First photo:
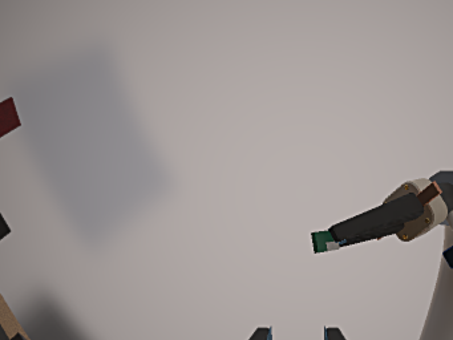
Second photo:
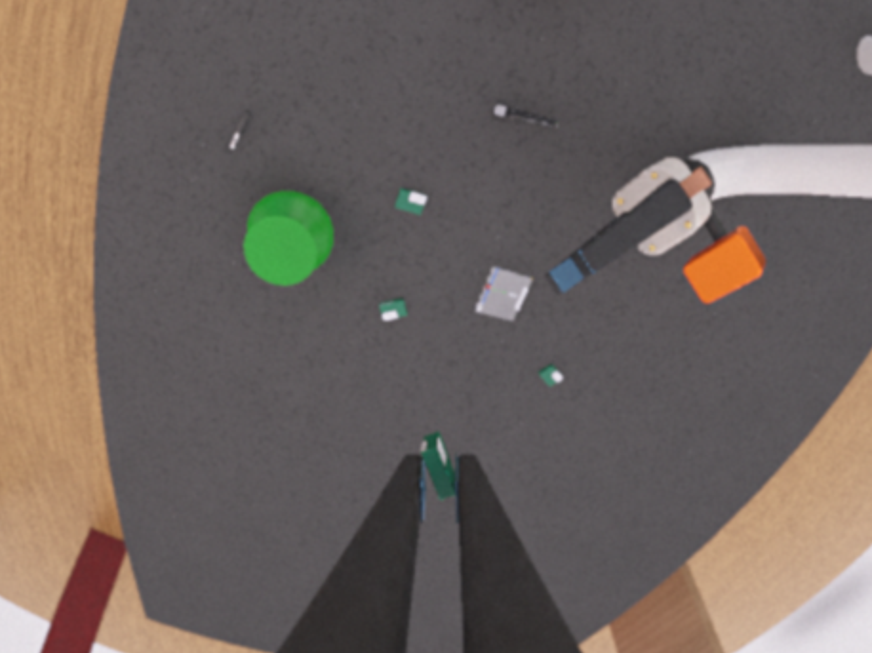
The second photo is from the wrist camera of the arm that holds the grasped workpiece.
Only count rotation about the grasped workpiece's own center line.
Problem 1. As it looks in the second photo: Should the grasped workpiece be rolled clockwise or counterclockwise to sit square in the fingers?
clockwise
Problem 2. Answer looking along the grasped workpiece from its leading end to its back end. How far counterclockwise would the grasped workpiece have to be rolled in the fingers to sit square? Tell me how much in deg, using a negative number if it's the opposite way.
20
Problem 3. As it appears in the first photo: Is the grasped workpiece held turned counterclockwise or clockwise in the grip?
clockwise
